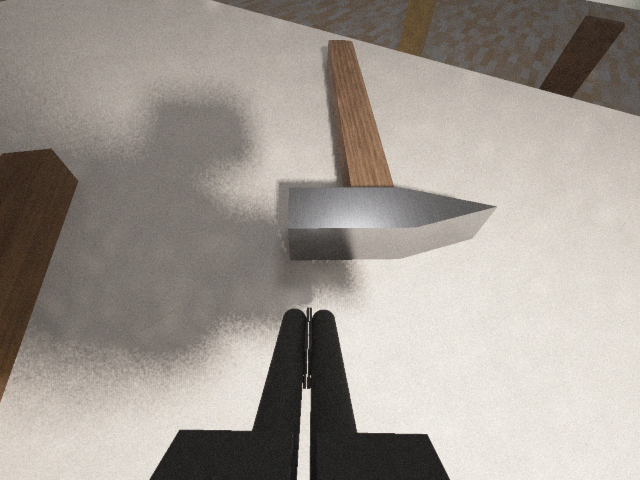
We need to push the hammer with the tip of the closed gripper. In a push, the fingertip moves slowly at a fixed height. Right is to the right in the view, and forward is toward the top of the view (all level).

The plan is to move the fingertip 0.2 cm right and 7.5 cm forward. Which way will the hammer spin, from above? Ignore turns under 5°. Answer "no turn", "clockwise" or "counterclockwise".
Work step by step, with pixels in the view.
The push goes from (309, 321) to (315, 197).
In the view, it goes mostly up.
The center of mass is at (366, 204). Projected to the push's height, it's at (369, 191).
The push's line passes left of the center of mass.
Pushing up, left of the center of mass, turns it clockwise.
Answer: clockwise

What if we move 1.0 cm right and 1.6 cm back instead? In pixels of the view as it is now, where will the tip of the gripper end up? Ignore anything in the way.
(332, 359)

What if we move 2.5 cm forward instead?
(310, 271)
